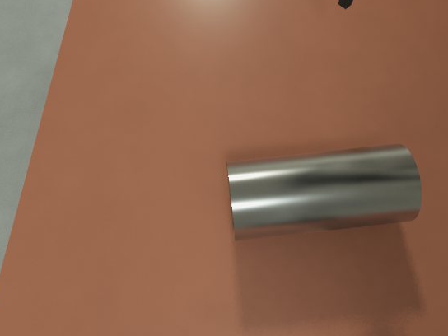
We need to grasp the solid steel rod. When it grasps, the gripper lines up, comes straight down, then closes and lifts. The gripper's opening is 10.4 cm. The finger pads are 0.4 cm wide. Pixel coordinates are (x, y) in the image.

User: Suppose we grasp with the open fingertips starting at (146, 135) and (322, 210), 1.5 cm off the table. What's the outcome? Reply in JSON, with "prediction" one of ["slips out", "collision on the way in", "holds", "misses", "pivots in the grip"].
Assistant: {"prediction": "collision on the way in"}
